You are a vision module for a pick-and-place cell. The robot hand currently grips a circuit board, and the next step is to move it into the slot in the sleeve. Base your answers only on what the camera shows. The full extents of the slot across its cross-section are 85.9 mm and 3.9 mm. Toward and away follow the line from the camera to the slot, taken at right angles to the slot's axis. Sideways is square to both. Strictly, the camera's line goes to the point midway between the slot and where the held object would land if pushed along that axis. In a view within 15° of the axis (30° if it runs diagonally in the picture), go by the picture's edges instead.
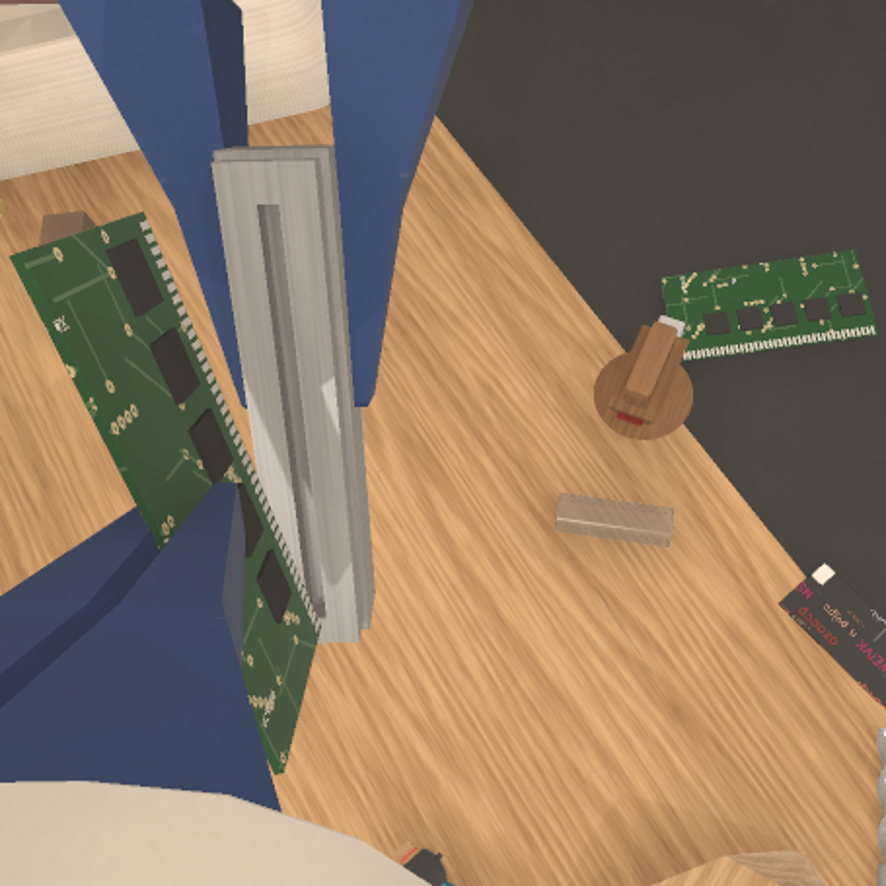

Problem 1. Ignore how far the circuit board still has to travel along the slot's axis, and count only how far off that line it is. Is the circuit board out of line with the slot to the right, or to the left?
left
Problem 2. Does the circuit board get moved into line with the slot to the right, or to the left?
right
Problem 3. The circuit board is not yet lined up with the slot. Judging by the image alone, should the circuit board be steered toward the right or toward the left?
Toward the right
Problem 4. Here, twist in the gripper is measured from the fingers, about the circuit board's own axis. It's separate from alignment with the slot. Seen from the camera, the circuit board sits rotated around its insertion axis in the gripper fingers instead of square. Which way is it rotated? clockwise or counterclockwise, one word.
counterclockwise
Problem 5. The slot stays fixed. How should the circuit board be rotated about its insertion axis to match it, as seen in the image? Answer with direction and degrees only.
clockwise 14 degrees
